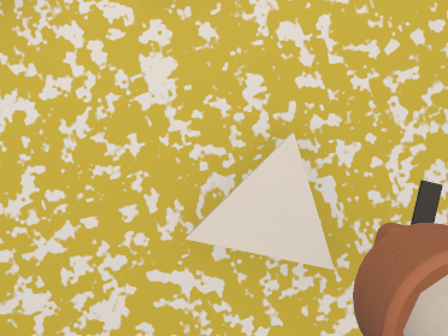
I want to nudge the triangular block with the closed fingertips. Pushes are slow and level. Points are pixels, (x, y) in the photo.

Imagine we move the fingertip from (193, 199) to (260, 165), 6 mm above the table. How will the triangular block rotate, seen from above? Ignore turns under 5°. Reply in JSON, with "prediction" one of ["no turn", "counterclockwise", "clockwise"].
{"prediction": "clockwise"}
